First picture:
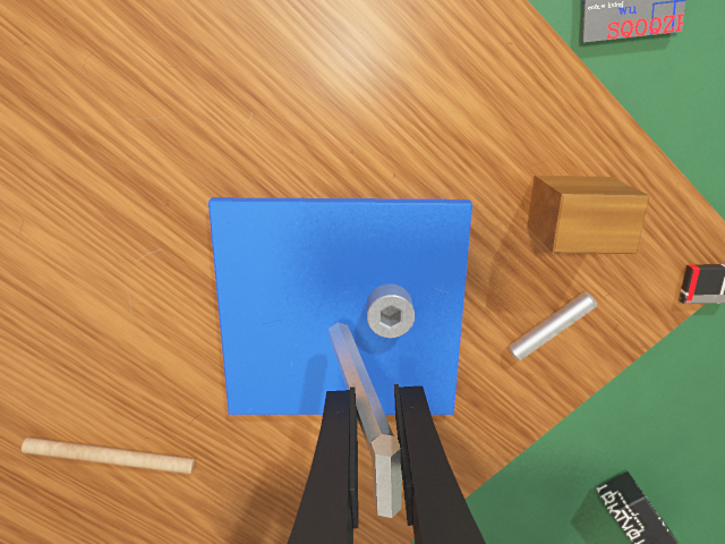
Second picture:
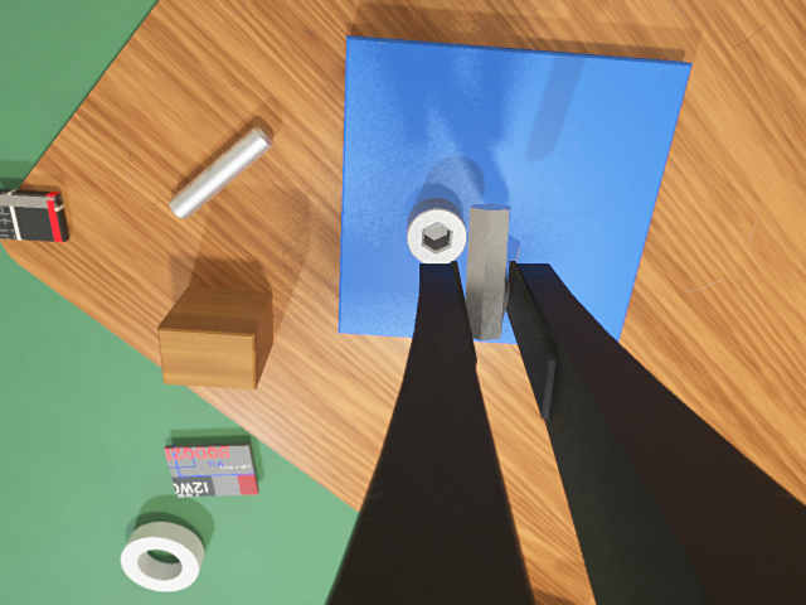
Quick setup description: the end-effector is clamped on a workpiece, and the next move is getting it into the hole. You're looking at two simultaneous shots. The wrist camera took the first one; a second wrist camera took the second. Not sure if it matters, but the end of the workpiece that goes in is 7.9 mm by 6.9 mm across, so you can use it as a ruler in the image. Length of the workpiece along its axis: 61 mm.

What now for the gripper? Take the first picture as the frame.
Swing the workpiece's tail end 14° left and 8° towards the camera, pivoting on its leading end. Turn it 4° clockwise, as seen from its tail end. Move the workpiece 0.0188 m right and 0.0005 m towards the camera. Then push it straight in.
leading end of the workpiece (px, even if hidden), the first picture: (338, 330)
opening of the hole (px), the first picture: (390, 317)
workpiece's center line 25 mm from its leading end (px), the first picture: (355, 376)
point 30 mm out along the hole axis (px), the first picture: (397, 361)
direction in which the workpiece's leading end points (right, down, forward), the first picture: [-0.26, -0.48, 0.84]
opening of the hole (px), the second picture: (437, 238)
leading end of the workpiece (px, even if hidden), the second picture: (507, 247)
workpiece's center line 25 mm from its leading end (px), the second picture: (499, 270)
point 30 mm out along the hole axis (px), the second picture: (443, 281)
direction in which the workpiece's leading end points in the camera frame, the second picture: [0.23, -0.30, 0.93]
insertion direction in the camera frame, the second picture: [0.00, -0.45, 0.90]
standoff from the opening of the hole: 0.0076 m
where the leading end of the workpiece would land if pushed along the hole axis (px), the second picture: (503, 237)
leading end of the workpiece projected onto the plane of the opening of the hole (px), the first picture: (338, 320)
